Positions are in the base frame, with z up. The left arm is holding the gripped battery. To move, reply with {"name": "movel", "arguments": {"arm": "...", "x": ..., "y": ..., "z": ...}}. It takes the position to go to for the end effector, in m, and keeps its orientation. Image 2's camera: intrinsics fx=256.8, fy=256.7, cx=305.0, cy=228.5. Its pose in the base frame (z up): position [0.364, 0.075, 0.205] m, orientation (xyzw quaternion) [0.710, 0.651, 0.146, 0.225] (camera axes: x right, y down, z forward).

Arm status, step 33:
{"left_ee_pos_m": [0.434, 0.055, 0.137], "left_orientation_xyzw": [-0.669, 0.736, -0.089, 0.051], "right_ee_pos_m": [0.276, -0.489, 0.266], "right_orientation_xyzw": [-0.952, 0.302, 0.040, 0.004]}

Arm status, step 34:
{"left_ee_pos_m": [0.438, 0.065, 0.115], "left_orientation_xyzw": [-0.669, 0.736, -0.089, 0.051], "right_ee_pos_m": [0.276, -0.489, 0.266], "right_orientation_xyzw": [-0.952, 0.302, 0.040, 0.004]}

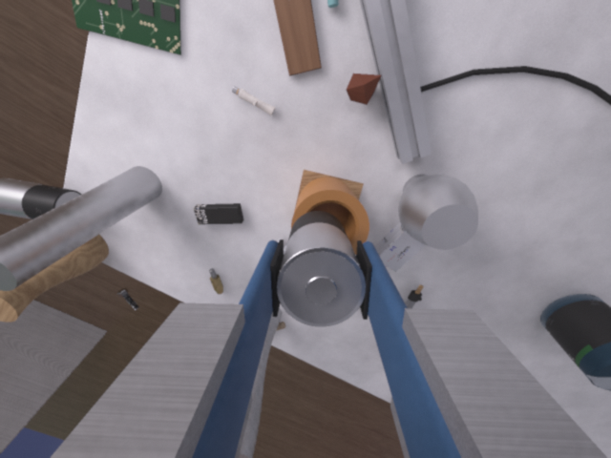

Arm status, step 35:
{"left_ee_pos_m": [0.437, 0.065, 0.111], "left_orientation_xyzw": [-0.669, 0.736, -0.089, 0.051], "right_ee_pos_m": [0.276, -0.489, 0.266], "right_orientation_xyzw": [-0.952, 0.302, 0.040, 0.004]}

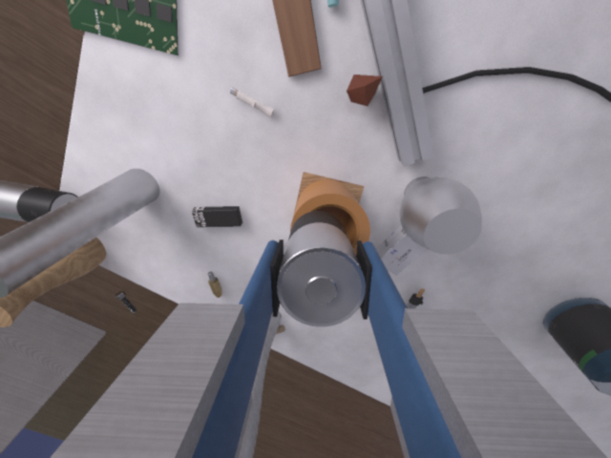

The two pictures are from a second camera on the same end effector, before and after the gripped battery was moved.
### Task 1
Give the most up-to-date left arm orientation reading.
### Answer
[-0.669, 0.736, -0.089, 0.051]

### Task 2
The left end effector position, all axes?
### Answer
[0.437, 0.065, 0.111]

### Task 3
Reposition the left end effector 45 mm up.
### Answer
{"name": "movel", "arguments": {"arm": "left", "x": 0.437, "y": 0.065, "z": 0.156}}

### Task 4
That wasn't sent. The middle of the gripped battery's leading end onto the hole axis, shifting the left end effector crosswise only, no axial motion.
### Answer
{"name": "movel", "arguments": {"arm": "left", "x": 0.438, "y": 0.073, "z": 0.111}}
